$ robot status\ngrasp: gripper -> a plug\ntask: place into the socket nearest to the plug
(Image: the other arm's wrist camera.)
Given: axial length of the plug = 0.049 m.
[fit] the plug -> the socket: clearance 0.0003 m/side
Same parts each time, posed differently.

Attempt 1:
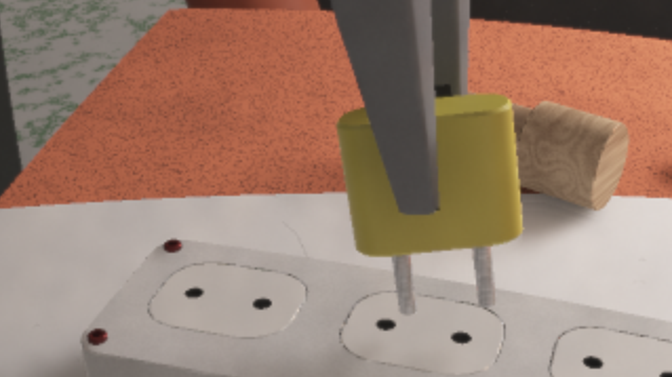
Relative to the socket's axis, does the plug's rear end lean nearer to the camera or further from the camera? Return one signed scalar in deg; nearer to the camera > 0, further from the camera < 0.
-10
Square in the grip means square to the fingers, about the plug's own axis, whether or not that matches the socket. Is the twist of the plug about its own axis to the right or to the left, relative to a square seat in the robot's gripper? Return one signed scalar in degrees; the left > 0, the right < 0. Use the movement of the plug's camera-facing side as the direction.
-13
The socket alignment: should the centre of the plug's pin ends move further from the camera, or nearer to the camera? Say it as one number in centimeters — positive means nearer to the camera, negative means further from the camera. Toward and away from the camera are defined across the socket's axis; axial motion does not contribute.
-0.05
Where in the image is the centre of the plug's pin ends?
x=448, y=308
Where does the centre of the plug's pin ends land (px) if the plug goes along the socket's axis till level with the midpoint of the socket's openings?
x=446, y=333

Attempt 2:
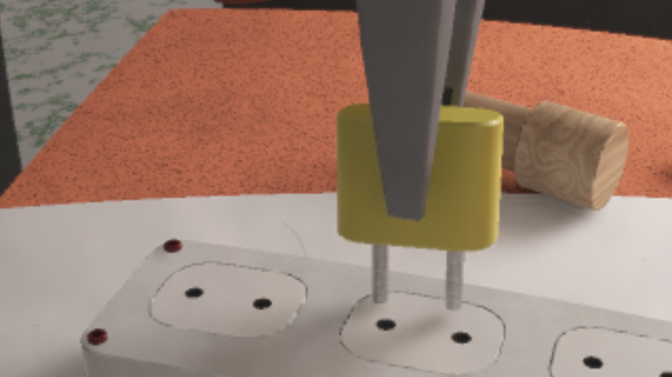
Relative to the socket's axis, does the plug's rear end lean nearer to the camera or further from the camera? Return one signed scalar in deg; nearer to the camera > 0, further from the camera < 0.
-12
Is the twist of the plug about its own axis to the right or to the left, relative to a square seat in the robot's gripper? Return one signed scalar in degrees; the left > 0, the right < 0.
0
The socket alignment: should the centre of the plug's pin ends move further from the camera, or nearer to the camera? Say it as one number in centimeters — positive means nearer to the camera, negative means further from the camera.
0.96
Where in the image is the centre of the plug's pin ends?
x=416, y=304
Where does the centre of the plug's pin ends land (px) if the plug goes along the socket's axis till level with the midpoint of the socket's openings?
x=416, y=308

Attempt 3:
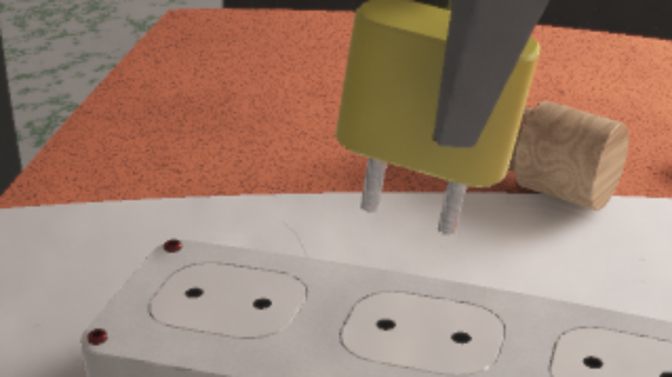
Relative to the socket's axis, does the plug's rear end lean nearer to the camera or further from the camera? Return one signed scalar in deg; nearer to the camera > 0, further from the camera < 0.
2
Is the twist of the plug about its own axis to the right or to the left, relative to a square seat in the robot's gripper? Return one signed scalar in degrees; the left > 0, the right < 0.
31
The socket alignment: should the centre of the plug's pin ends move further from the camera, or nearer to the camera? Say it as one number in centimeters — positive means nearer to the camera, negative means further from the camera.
0.52
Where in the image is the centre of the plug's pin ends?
x=407, y=220
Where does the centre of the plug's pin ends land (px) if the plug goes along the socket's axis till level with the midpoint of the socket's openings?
x=402, y=317

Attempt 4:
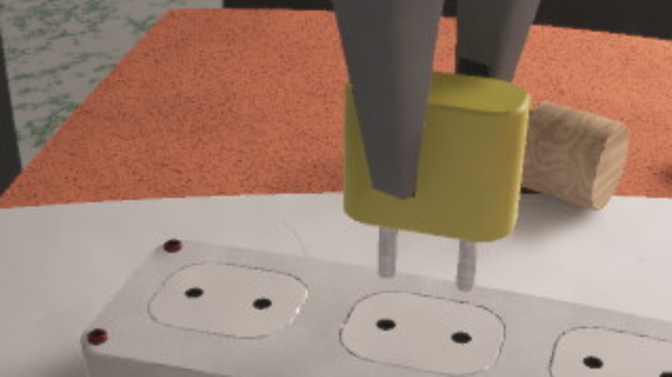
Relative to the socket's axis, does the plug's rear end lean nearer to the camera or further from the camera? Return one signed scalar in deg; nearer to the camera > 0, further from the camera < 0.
0
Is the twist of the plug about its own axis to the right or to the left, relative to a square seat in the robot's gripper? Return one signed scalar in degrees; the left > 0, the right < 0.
-21
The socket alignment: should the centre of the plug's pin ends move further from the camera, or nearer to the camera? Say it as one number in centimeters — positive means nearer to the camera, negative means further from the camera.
0.00
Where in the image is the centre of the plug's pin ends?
x=425, y=281
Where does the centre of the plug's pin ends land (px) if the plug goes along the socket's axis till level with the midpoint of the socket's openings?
x=422, y=330

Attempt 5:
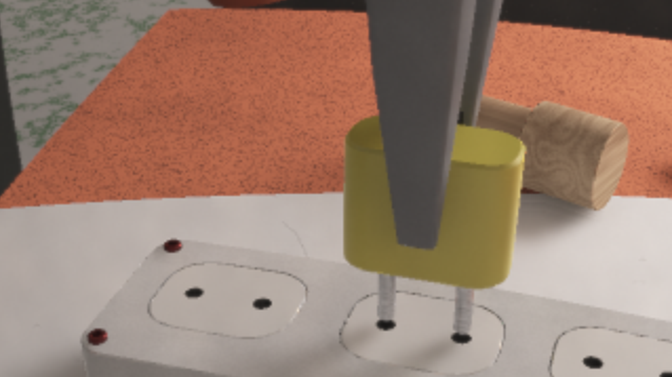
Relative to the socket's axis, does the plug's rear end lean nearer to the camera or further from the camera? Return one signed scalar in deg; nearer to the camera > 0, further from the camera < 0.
0
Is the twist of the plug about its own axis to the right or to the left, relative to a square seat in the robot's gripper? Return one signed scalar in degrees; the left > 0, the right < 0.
0
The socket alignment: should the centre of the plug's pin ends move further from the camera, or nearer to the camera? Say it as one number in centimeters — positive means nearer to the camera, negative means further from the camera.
0.00
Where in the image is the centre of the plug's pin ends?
x=423, y=323
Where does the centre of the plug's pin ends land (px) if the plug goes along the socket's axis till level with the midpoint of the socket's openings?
x=423, y=331

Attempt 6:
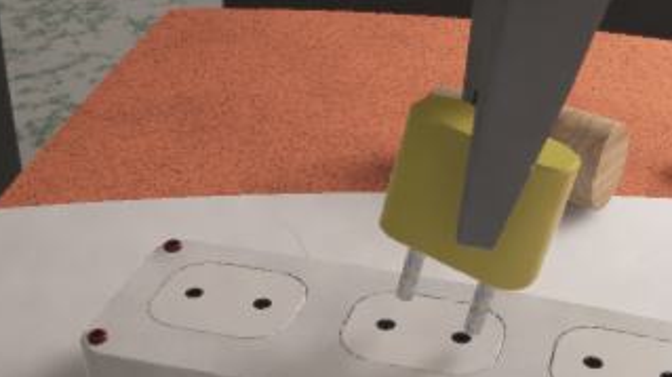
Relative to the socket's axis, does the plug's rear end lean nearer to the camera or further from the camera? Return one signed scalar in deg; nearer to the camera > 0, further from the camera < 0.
-4
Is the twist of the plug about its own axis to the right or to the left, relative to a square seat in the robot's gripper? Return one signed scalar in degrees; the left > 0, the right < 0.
28
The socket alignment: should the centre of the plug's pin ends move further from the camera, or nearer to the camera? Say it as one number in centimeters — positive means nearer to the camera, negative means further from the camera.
-0.06
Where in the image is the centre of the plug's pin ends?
x=437, y=314
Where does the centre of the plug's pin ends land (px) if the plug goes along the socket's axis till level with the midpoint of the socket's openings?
x=435, y=333
